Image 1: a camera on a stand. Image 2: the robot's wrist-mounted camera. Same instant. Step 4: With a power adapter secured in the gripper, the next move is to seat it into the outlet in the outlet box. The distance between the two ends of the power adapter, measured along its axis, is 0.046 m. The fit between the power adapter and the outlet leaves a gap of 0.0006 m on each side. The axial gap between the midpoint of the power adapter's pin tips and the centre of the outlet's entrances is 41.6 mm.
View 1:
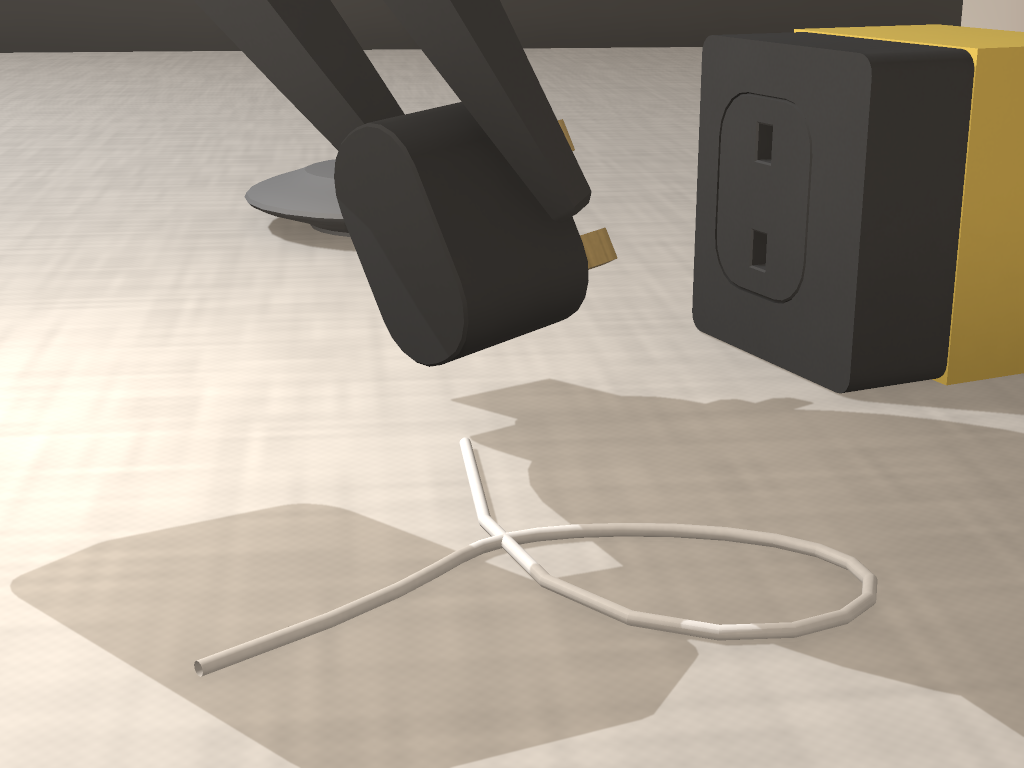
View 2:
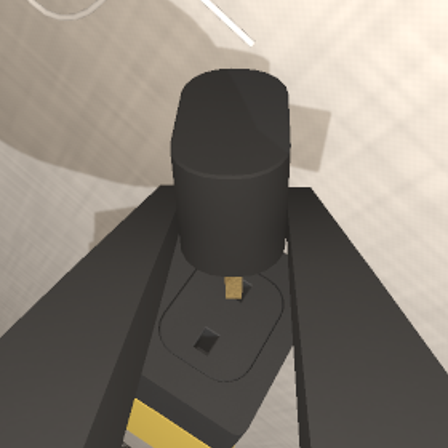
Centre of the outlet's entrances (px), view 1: (760, 197)
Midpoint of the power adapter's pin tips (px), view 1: (585, 191)
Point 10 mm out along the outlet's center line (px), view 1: (719, 201)
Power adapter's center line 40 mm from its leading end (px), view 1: (423, 239)
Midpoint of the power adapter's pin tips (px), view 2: (236, 258)
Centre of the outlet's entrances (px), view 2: (223, 314)
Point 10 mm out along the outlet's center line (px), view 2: (229, 301)
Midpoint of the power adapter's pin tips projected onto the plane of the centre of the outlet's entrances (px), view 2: (210, 321)
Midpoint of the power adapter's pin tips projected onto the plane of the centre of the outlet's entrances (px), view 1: (769, 176)
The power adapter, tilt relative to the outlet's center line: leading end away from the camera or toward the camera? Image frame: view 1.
Away
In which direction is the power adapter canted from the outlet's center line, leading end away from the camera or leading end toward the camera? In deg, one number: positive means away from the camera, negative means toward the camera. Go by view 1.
16
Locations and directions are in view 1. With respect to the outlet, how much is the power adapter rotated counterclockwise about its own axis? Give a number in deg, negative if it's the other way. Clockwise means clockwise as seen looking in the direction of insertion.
26
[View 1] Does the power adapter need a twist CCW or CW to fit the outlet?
It needs a 26° twist CW.
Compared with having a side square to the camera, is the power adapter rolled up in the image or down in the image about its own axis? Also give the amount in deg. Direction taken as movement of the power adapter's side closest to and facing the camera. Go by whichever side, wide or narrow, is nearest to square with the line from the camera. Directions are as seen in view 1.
Up, 8°
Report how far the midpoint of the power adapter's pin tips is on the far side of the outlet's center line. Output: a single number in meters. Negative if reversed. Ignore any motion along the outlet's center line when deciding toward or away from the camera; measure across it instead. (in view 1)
-0.0034
